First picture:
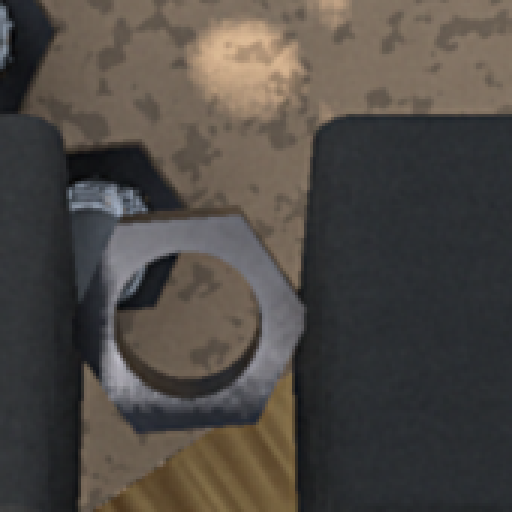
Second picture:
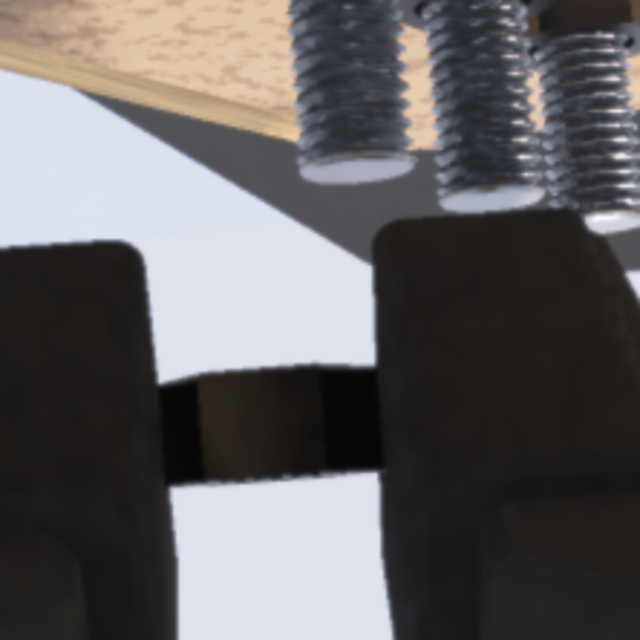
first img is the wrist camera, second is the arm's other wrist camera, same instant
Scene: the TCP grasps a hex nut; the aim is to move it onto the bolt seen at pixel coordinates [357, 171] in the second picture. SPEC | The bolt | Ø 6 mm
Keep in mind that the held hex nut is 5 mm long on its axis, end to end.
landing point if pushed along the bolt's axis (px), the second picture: (252, 174)
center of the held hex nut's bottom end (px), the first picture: (188, 309)
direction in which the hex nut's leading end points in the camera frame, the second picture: [-0.07, -0.98, 0.16]
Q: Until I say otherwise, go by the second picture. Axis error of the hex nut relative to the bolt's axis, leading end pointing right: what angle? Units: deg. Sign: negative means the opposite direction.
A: 0
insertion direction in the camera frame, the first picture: [0.00, -0.20, 0.98]
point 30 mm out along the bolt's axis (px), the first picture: (48, 365)
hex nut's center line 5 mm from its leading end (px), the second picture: (274, 478)
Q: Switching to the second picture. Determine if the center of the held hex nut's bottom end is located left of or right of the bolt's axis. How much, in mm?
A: left, 5.2 mm
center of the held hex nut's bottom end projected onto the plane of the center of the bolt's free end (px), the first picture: (188, 279)
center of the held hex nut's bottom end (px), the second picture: (266, 374)
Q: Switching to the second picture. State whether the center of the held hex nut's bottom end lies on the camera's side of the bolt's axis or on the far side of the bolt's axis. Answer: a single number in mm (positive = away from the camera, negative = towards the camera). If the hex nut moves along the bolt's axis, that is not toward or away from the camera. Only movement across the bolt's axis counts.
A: -1.3
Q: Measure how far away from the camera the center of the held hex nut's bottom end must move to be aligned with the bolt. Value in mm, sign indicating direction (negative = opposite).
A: 1.3
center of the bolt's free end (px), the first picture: (89, 258)
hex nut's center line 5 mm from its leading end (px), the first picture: (187, 325)
